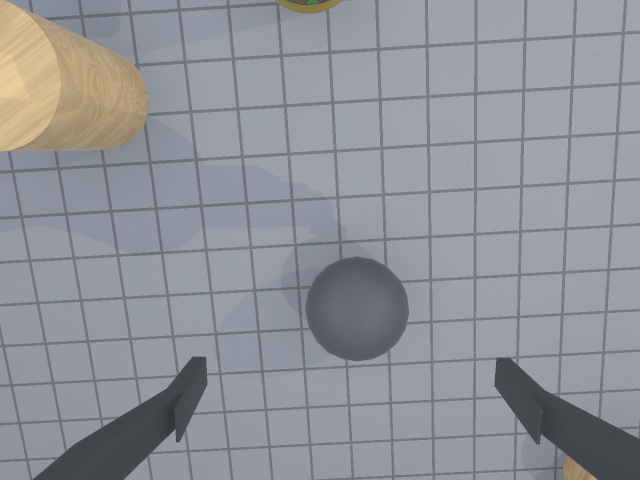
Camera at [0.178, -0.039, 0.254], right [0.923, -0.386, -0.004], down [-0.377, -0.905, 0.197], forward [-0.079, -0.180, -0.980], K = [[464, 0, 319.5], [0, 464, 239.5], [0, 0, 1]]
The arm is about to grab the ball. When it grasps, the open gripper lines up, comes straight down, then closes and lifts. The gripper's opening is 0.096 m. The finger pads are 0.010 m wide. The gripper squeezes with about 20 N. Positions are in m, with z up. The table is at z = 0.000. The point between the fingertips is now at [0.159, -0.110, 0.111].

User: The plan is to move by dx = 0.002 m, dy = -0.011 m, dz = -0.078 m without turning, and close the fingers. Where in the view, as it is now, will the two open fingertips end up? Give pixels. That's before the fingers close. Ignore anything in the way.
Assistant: [258, 313] and [449, 314]

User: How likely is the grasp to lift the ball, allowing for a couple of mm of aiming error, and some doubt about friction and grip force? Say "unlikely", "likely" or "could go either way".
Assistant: likely
